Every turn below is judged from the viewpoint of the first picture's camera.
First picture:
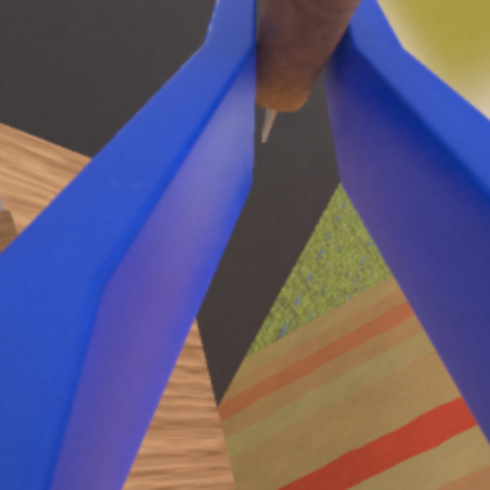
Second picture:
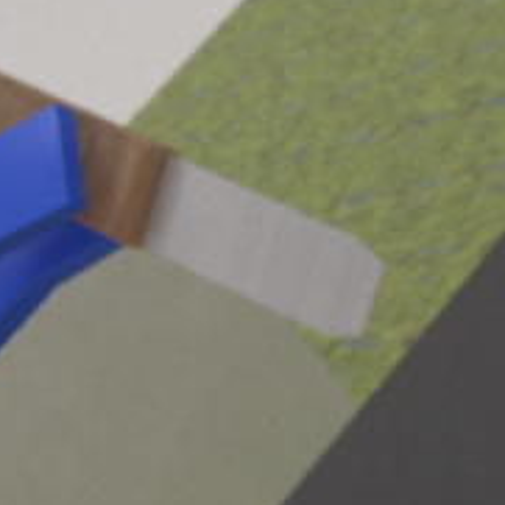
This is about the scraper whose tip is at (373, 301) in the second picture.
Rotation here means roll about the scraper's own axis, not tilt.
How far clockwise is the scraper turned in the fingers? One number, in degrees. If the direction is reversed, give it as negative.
9
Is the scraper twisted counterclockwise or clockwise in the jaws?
clockwise
